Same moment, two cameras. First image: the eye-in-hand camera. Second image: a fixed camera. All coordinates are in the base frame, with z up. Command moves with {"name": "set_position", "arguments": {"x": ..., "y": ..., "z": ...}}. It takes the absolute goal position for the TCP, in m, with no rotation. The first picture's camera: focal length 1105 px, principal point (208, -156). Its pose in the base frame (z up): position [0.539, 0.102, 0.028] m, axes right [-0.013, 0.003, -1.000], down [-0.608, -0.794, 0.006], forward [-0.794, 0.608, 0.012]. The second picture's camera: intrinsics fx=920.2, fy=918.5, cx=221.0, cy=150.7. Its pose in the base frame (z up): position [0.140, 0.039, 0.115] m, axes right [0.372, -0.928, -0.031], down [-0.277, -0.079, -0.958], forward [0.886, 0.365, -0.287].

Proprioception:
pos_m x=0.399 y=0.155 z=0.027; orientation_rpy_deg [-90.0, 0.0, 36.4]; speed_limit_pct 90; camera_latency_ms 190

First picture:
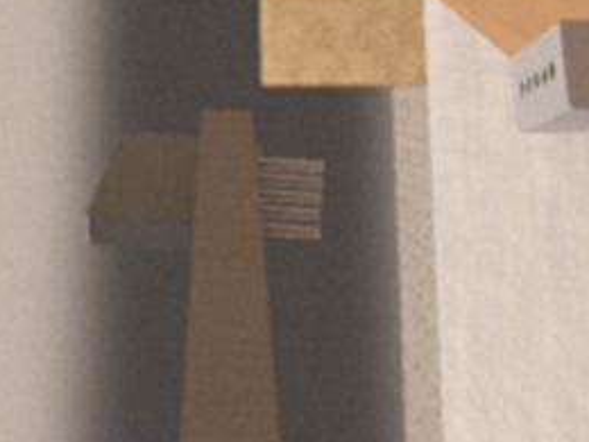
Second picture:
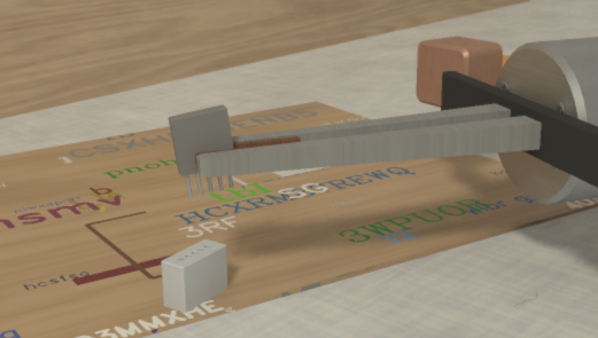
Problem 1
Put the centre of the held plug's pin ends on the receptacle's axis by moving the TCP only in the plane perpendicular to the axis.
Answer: {"name": "set_position", "arguments": {"x": 0.409, "y": 0.166, "z": 0.027}}
